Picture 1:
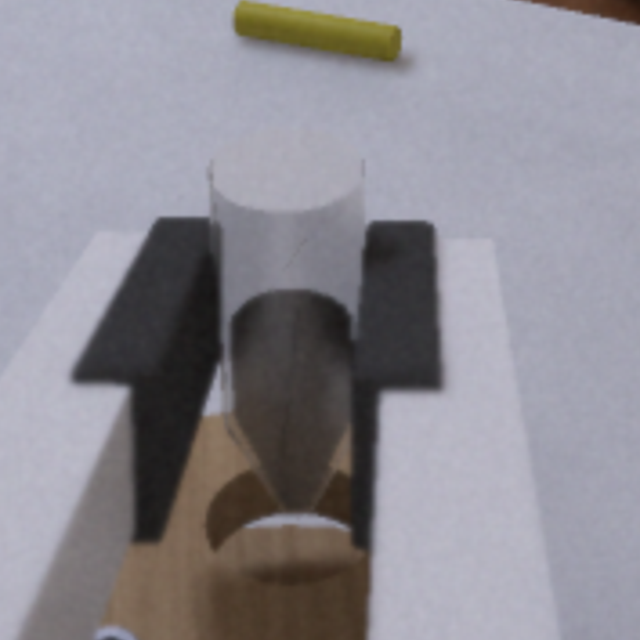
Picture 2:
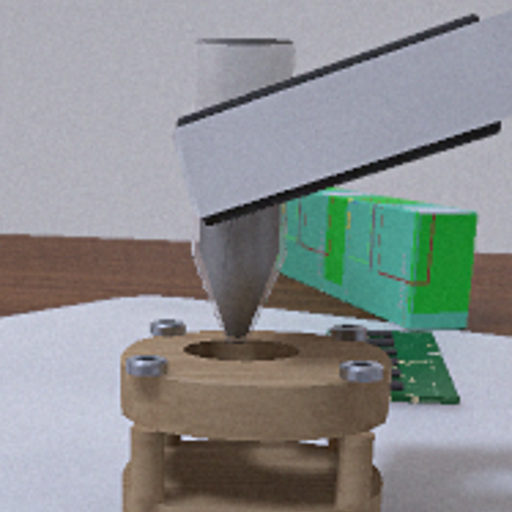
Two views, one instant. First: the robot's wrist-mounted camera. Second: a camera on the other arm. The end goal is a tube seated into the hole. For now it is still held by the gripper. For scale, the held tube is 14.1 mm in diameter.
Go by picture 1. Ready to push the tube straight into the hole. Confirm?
Yes. It's lined up and straight, so slide it straight in.
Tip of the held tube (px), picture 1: (297, 505)
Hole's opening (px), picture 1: (291, 520)
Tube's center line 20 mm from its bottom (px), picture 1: (292, 356)
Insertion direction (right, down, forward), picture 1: [0.02, 0.83, 0.55]
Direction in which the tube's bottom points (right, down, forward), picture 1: [0.02, 0.83, 0.55]
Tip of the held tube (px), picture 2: (236, 341)
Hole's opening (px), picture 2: (241, 349)
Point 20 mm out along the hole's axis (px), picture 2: (245, 213)
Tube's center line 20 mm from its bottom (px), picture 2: (240, 204)
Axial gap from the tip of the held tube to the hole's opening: 1.1 mm
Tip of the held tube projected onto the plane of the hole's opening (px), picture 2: (236, 348)
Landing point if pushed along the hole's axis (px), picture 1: (297, 513)
